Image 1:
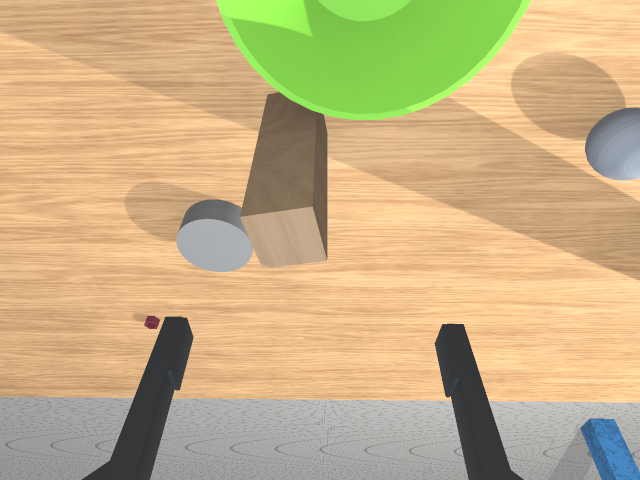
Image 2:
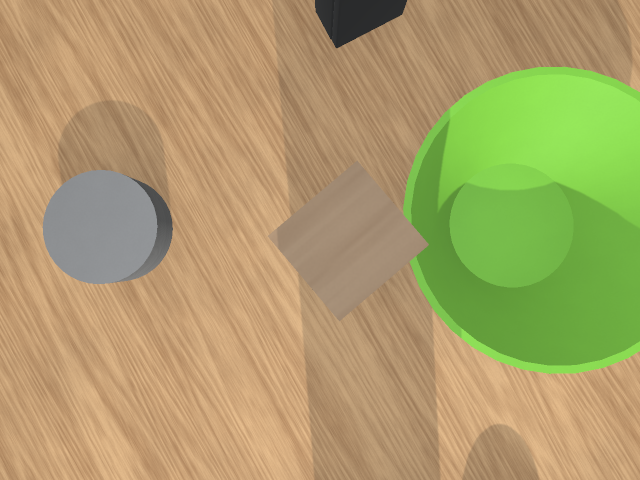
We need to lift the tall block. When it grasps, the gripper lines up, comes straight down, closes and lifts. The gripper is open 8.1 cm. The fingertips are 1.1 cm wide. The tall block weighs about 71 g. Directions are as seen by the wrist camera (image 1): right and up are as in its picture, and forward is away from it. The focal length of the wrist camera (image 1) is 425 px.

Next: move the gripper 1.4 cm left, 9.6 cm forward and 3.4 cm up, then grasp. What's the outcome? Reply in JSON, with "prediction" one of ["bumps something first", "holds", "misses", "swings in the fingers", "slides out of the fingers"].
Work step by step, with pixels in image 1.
Open fingertips: [219, 230] and [365, 234]
Their height above the table: 7.7 cm
Way in: clear.
Between the pads: nothing. They close 0.5 cm to the side of it.
Answer: {"prediction": "misses"}

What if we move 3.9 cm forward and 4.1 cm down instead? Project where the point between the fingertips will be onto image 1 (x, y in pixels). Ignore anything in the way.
[315, 408]

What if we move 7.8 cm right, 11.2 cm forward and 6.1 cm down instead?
[448, 393]

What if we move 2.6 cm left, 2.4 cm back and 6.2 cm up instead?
[217, 120]

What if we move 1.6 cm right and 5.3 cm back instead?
[387, 385]
